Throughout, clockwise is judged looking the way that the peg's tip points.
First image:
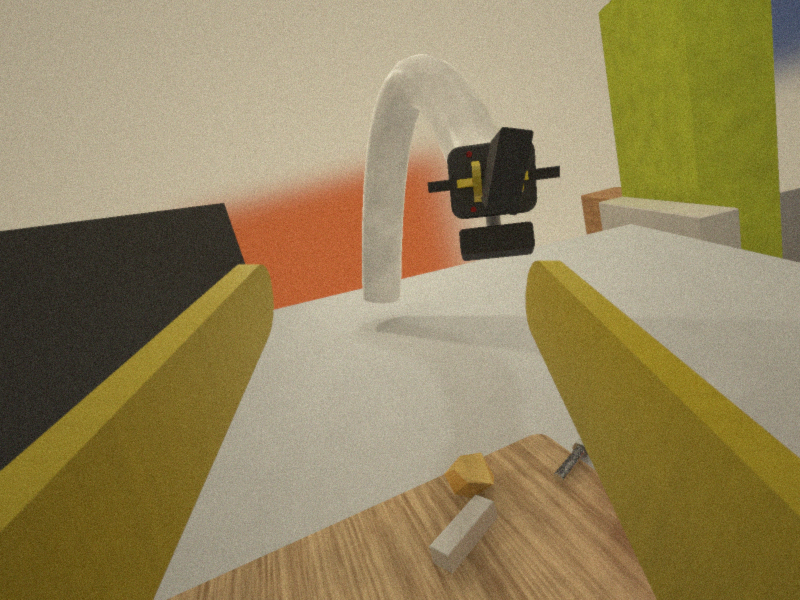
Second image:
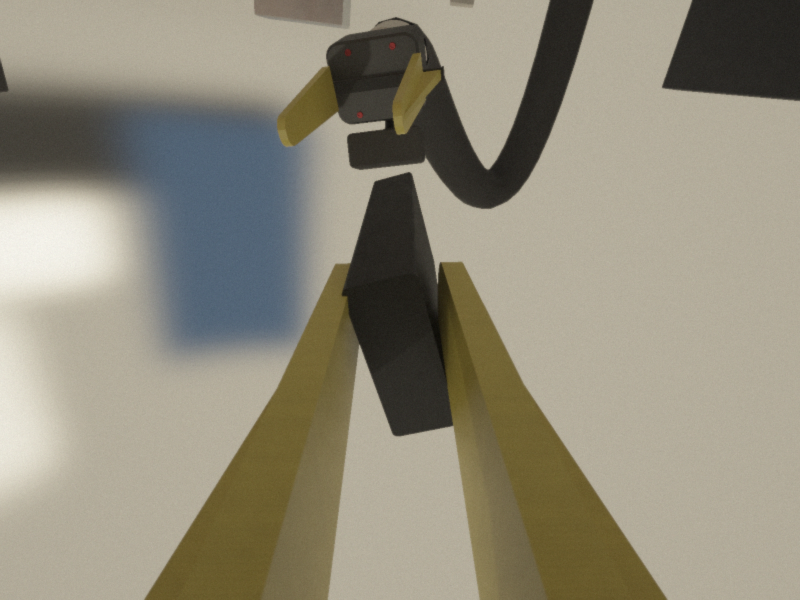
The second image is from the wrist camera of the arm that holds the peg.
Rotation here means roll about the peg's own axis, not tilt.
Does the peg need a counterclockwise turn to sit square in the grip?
no
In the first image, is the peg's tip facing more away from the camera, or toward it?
toward
